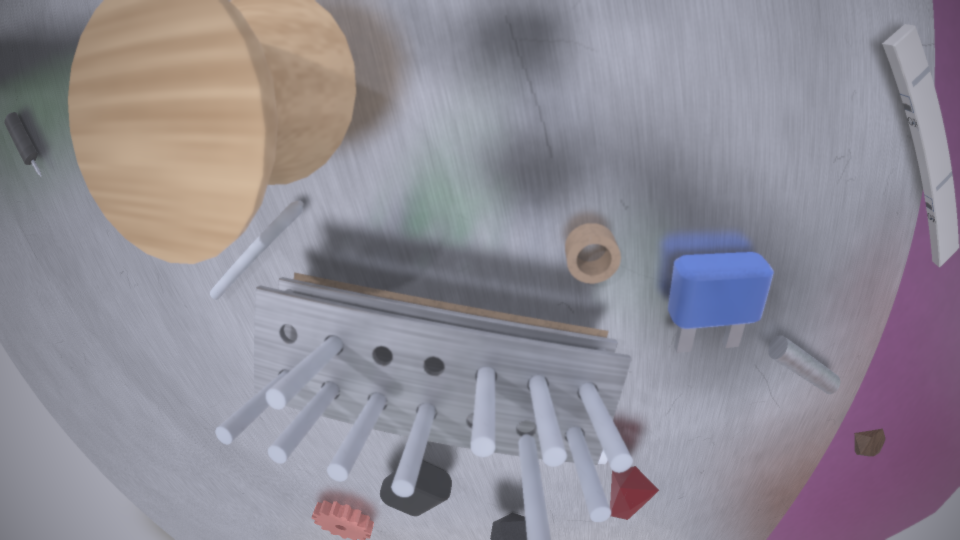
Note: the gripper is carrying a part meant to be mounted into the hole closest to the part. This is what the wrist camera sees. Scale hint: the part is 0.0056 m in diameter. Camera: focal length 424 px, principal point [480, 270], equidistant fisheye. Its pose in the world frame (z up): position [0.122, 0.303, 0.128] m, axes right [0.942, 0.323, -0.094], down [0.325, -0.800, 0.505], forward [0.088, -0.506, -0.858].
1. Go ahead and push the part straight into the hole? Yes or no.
No. Shift the part 0.5 mm right and 2.5 mm toward the camera. Then push it straight in.

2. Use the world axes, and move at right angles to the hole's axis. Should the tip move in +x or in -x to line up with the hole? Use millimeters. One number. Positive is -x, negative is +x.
0.8

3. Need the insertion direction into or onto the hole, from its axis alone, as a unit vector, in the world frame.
[0.06, -0.36, -0.93]

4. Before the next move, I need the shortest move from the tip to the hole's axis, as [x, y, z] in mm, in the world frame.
[-0.8, 2.3, -0.9]
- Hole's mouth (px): [526, 429]
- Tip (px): [526, 437]
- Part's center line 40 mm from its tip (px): [536, 514]
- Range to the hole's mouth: 14.8 cm
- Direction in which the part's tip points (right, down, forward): [0.03, -0.16, 0.99]
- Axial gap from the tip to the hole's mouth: 1.3 mm
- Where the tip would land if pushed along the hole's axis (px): [526, 435]
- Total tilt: 0°
